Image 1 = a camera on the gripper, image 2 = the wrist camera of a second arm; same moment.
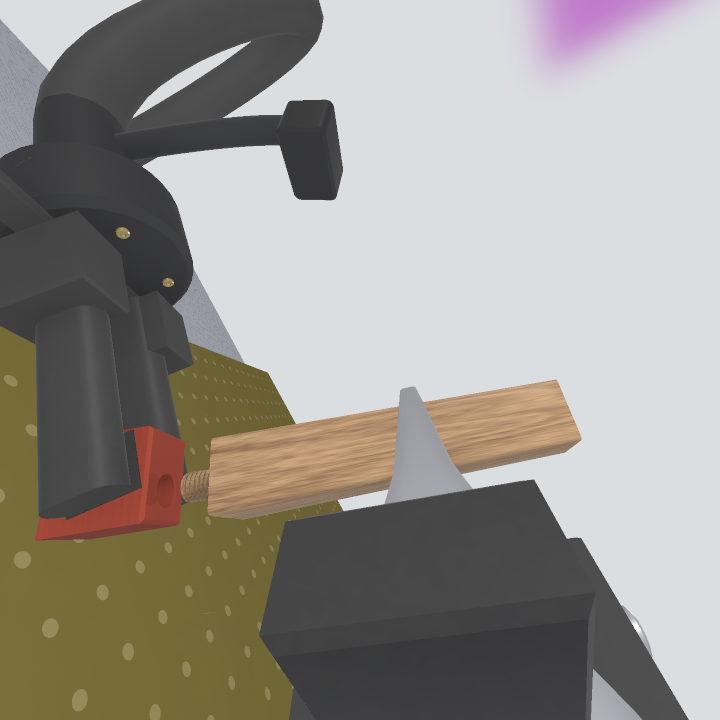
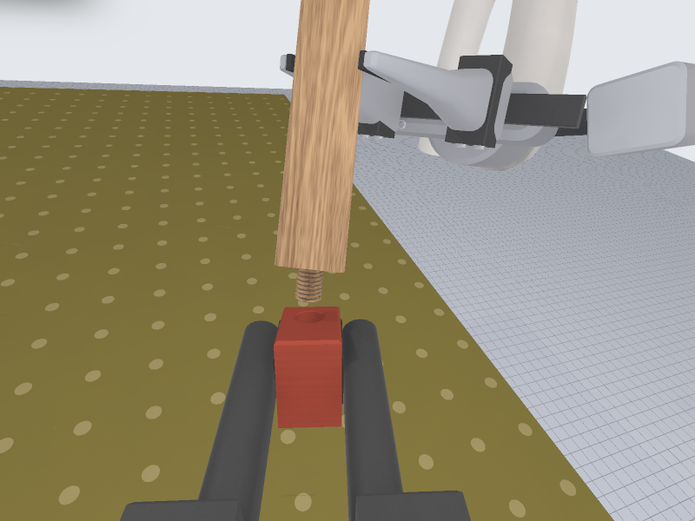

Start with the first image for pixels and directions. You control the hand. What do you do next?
Swing the held workpiece's tail end 6° to the far side, pivoting on its tip. Then guide it straight in.
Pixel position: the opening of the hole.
[166, 490]
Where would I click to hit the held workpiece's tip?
[188, 487]
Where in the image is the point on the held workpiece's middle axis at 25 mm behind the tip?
[258, 474]
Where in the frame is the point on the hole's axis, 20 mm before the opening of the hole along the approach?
[224, 481]
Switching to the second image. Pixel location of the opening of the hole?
[309, 316]
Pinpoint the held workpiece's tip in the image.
[308, 297]
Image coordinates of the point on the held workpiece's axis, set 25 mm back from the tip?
[314, 231]
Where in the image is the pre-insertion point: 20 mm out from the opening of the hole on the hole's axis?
[308, 265]
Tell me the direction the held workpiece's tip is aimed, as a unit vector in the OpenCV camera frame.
[-0.12, 0.95, 0.28]
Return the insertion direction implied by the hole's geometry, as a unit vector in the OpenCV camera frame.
[0.00, 0.96, 0.28]
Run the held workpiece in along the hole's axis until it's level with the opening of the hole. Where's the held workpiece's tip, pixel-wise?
[308, 316]
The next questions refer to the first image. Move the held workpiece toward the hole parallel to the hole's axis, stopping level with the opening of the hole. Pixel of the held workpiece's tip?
[167, 491]
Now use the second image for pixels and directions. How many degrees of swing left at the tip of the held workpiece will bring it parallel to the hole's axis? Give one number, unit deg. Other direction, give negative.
-6
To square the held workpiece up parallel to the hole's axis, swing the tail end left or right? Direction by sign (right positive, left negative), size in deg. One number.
-6
